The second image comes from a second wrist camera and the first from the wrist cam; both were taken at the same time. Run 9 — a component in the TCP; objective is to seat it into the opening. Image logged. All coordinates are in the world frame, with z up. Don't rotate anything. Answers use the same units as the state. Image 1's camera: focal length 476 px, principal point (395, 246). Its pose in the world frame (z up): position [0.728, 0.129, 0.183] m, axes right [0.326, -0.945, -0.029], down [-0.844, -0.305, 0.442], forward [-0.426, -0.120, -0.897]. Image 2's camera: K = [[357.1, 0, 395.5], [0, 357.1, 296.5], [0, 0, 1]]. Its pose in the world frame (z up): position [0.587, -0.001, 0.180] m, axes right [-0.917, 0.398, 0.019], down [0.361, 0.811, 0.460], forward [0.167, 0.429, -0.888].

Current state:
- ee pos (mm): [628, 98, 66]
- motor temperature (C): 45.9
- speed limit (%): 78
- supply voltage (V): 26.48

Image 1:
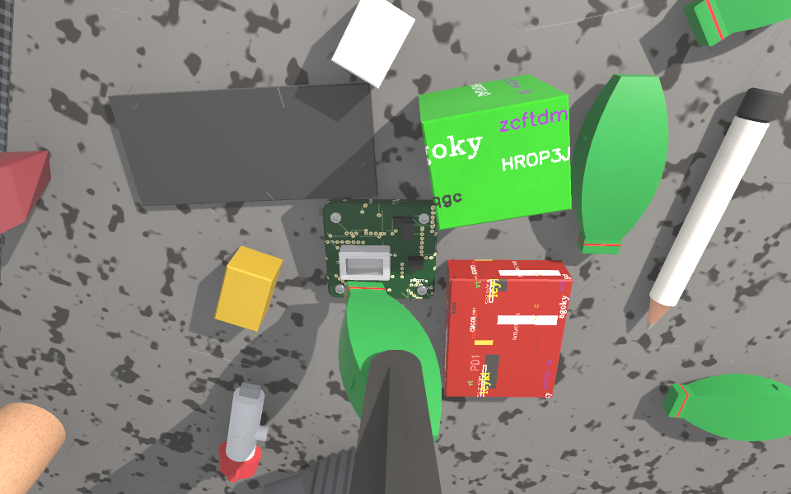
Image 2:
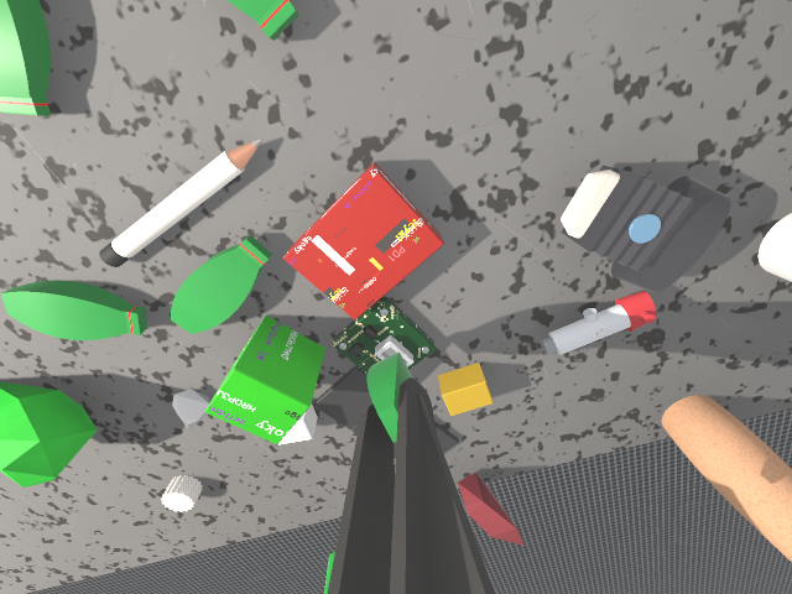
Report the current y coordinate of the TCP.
98

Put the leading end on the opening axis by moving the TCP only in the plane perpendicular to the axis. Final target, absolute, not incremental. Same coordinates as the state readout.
[632, 99, 66]

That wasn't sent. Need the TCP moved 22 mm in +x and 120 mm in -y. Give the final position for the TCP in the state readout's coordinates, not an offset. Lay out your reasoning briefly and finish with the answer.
Now at [628, 98, 66]
Move by [22, -120, 0]
x: 628 + 22 = 650
y: 98 - 120 = -22
z: 66 + 0 = 66
Answer: [650, -22, 66]
